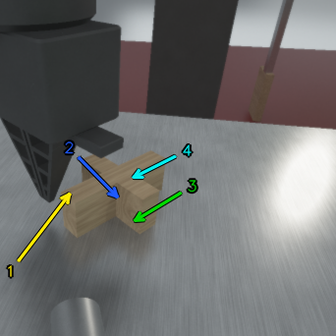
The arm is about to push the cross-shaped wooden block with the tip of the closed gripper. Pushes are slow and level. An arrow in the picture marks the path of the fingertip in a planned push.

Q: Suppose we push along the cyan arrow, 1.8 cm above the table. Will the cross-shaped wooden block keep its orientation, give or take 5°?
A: Yes.
